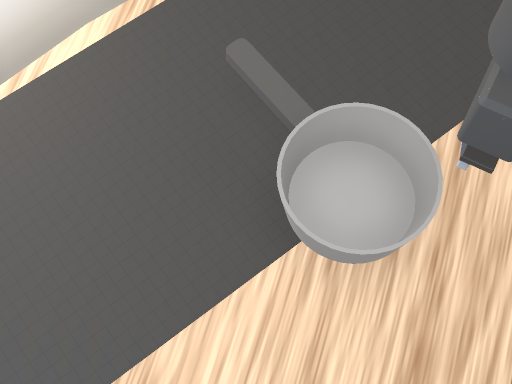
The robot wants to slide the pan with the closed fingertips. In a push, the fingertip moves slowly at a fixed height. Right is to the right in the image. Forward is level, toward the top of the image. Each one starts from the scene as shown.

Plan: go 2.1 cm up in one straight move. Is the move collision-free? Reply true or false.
true

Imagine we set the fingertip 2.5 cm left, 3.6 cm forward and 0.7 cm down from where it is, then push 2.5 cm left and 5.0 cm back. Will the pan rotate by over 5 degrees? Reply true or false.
true

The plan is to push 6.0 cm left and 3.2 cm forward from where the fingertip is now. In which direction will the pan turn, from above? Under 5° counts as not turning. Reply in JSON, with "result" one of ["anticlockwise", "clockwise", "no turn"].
{"result": "anticlockwise"}

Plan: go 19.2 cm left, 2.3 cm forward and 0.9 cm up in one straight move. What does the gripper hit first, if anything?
The pan

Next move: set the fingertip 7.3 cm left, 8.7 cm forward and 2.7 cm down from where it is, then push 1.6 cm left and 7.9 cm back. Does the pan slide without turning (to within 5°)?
Yes

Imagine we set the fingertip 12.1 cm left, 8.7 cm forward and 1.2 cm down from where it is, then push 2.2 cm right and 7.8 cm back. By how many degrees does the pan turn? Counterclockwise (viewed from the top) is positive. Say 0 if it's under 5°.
0

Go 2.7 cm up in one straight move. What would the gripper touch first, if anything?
Nothing

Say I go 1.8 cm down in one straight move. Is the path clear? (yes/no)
yes
